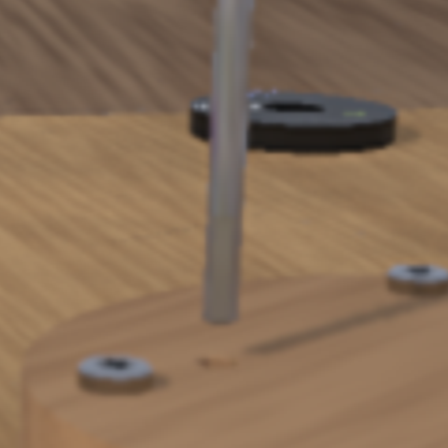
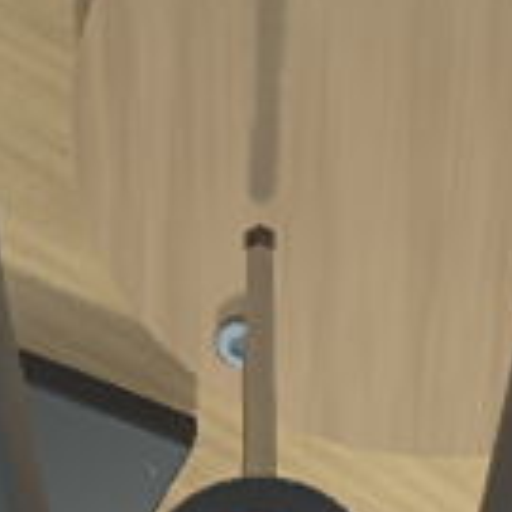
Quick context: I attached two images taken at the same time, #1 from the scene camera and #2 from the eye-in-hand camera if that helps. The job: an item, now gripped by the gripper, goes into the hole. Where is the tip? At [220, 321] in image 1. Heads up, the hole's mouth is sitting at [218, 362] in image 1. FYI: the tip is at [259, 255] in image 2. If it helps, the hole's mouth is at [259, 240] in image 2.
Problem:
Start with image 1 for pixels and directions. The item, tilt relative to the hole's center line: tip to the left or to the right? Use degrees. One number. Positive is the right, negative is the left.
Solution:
0
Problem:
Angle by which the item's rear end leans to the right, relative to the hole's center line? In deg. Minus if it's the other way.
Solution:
0
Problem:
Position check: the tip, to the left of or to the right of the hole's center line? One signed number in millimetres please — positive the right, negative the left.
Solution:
0
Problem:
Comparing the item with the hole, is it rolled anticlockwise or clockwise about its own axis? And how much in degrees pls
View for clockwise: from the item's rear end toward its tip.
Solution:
Unclear from this view: probably between 27° clockwise and 7° anticlockwise. I'd look again from closer, or from another side.
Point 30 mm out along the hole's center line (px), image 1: [233, 31]
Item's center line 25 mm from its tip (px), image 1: [232, 44]
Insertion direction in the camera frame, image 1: [-0.03, 0.95, 0.30]
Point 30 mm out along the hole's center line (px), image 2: [259, 376]
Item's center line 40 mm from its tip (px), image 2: [259, 455]
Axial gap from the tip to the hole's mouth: 4 mm
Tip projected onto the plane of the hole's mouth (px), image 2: [259, 240]
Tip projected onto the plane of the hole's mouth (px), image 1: [218, 362]
